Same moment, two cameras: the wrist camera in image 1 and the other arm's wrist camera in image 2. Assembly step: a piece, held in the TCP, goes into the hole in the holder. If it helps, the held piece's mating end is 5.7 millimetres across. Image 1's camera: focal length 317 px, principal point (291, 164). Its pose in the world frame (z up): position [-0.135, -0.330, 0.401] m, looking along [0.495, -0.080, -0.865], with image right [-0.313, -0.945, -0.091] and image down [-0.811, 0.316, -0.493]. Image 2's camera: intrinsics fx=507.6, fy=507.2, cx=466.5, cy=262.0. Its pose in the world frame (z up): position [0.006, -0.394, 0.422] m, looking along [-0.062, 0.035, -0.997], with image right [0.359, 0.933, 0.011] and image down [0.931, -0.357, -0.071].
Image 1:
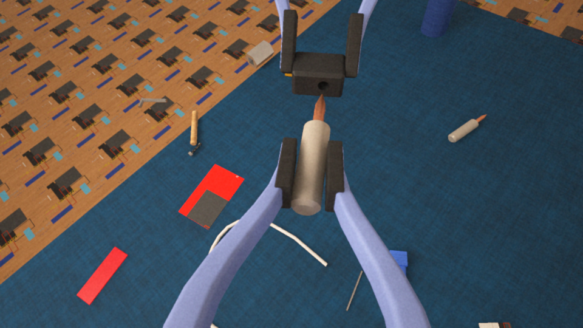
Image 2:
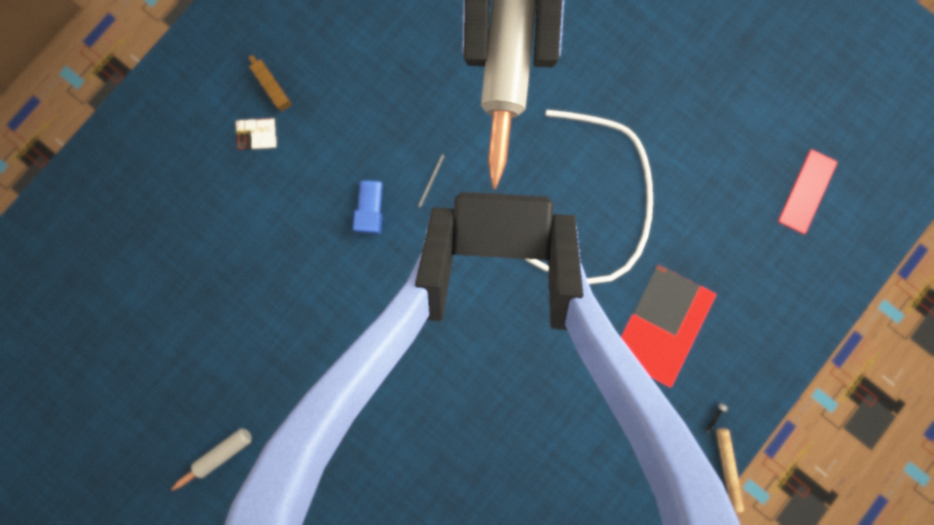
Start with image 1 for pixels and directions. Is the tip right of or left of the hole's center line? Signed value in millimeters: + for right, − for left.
-0.3
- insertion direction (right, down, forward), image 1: [0.11, -0.82, 0.56]
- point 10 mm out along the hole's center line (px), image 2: (494, 162)
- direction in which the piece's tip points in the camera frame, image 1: [0.16, -0.81, 0.56]
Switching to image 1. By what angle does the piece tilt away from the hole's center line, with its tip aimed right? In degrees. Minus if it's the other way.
3
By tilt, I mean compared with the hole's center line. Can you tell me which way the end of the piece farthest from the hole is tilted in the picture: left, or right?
Left
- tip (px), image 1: (322, 94)
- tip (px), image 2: (494, 189)
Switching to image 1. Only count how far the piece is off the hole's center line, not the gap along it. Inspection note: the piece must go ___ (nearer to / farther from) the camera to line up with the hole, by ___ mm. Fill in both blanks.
Nearer to, 4.1 mm
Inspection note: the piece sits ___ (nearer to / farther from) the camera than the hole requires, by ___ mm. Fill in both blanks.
Farther from, 4.1 mm
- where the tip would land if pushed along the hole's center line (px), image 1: (322, 91)
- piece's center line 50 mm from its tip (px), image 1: (311, 168)
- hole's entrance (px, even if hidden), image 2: (492, 195)
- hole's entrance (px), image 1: (323, 85)
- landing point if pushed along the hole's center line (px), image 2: (493, 197)
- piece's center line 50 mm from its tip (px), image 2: (511, 27)
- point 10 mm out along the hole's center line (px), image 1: (322, 98)
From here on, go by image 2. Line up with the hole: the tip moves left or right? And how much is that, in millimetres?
left, 0.3 mm
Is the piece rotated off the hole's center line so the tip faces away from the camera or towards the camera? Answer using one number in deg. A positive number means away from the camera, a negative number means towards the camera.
0
